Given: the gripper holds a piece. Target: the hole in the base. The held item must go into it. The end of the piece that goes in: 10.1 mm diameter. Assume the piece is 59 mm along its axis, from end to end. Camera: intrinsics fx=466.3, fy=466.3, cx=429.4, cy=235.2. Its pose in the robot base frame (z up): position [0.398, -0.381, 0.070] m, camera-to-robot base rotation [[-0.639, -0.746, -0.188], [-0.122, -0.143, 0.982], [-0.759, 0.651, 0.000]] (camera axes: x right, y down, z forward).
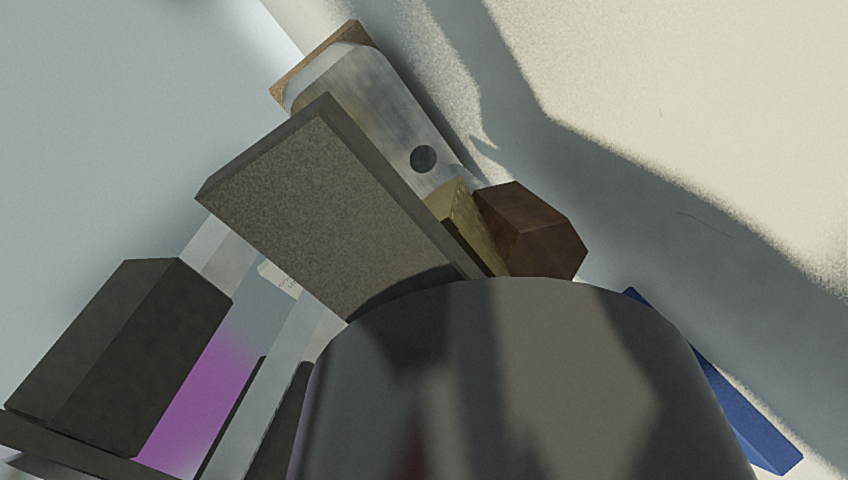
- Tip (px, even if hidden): (451, 177)
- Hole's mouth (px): (423, 159)
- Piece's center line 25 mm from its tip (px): (482, 206)
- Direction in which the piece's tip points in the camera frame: [-0.30, -0.43, 0.85]
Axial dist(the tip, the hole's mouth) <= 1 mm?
No
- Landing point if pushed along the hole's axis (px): (425, 157)
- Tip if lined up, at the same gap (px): (449, 179)
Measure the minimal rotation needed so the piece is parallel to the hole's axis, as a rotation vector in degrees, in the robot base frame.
[3, -1, 0]
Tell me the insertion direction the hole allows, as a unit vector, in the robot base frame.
[0.36, 0.93, 0.00]
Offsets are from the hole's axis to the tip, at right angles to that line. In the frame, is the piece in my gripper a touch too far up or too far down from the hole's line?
up
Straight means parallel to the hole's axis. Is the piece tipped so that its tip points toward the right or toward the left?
Its tip points toward the right.
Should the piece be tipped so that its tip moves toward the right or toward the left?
Its tip should move toward the left.
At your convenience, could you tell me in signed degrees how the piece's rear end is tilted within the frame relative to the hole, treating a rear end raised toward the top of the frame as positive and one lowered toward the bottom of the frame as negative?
-2°
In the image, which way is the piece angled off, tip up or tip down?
Tip up
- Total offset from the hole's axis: 1.2 mm
